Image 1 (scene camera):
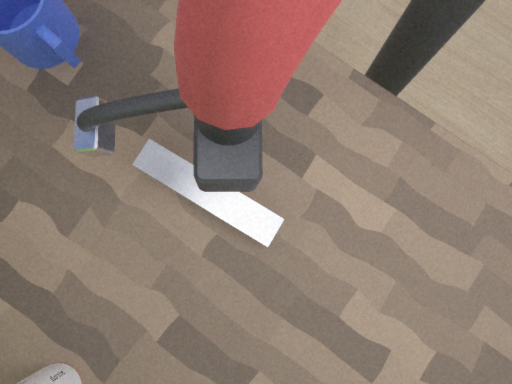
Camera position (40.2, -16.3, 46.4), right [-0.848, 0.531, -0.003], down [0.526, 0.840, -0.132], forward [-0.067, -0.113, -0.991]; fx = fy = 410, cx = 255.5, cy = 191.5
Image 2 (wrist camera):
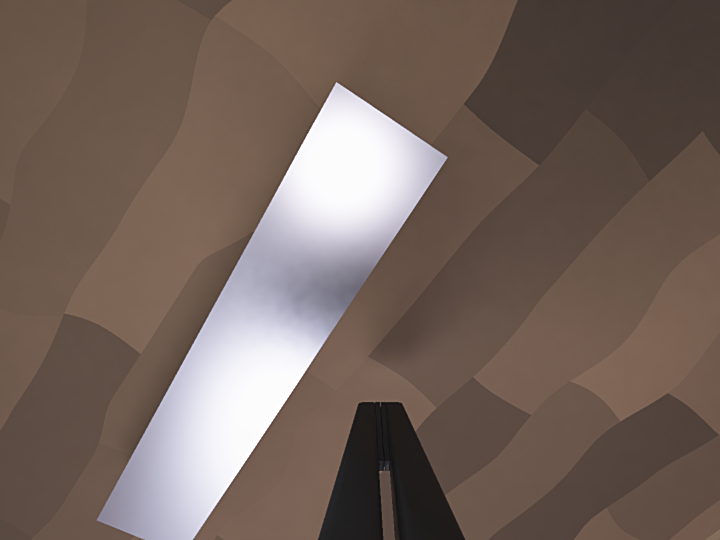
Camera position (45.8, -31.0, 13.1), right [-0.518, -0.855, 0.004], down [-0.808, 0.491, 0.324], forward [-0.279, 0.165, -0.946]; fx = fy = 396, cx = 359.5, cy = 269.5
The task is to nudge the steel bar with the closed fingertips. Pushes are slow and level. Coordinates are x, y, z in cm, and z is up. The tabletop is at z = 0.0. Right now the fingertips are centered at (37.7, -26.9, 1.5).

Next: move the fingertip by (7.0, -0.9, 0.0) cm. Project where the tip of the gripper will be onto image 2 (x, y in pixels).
(286, 224)

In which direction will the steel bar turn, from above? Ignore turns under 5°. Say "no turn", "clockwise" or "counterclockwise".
counterclockwise
